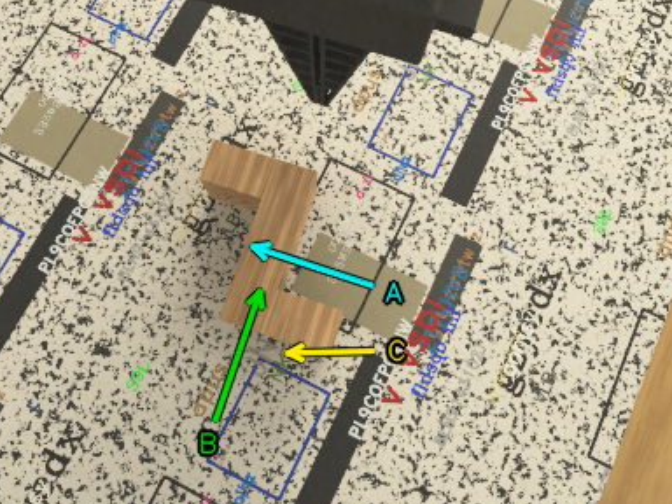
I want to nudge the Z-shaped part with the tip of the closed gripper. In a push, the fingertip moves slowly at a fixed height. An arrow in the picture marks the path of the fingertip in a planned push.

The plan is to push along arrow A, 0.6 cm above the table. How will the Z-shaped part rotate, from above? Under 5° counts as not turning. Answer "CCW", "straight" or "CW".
straight
